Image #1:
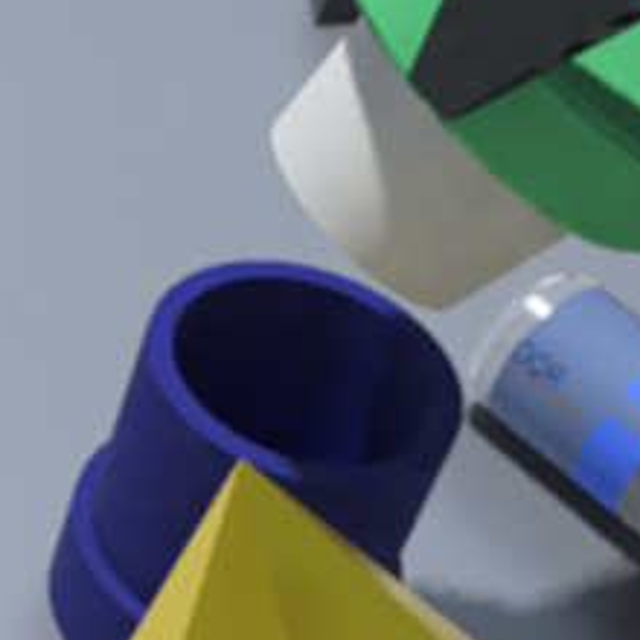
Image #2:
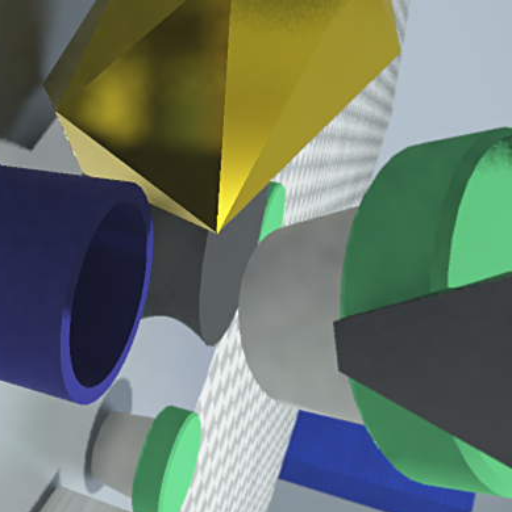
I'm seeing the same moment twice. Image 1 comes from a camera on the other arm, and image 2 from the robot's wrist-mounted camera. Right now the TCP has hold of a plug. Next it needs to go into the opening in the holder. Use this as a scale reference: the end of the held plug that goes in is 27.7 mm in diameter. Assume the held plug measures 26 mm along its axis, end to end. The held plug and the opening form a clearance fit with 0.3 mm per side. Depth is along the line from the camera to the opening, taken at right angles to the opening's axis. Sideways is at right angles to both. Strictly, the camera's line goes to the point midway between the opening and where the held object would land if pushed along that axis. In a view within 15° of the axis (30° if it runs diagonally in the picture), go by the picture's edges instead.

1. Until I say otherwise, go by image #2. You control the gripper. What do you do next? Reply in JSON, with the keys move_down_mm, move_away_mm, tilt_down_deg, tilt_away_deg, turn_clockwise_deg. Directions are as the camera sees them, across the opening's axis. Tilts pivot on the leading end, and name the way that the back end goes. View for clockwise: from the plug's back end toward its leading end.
{"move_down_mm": 2.5, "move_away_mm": -3.3, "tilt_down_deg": 11, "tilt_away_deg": 27, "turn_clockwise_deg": 0}
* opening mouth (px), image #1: (304, 367)
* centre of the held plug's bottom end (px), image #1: (366, 211)
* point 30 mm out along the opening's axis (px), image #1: (395, 143)
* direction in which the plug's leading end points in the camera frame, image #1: [-0.58, 0.61, 0.54]
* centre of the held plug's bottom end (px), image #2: (295, 316)
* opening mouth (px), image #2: (111, 295)
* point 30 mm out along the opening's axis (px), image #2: (334, 343)
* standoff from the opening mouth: 25 mm
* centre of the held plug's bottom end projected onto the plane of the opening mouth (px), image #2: (122, 281)
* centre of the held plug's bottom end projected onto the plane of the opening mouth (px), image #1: (294, 391)
